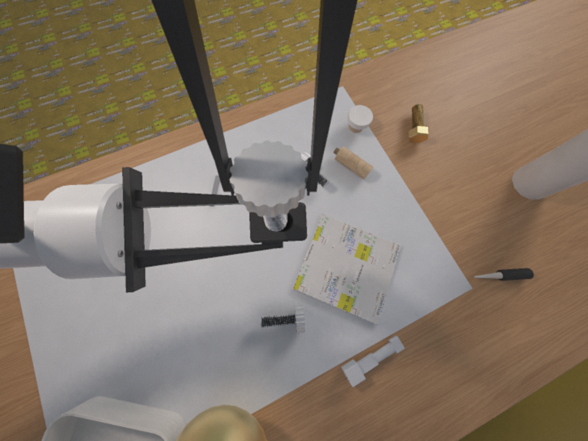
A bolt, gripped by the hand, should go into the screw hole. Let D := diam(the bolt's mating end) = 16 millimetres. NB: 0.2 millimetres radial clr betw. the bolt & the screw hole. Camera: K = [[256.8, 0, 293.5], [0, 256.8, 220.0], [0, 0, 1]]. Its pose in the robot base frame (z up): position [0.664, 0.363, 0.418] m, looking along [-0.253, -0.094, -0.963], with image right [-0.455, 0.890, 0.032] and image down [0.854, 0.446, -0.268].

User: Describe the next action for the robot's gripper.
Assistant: Tilt the bolt's back end 3° right and 21° down in the image, pivoting on its tip. Shift the bolt 4.8 mm right. Then push it straight in.
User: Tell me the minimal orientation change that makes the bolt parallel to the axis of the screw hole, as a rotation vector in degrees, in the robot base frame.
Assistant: [-12, 18, 0]
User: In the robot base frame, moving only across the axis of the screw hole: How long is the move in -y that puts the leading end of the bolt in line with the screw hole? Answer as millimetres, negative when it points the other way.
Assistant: -4.1
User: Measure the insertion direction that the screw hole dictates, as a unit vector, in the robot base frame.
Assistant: [-0.20, -0.13, -0.97]
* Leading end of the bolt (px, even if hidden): [276, 221]
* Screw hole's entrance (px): [282, 221]
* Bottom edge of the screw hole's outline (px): [282, 232]
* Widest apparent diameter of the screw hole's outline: 22 px
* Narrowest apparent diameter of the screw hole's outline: 21 px
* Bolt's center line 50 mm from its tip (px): [270, 184]
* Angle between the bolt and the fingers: 18°
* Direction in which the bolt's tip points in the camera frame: [-0.01, 0.39, 0.92]
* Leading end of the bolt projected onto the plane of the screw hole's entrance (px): [276, 221]
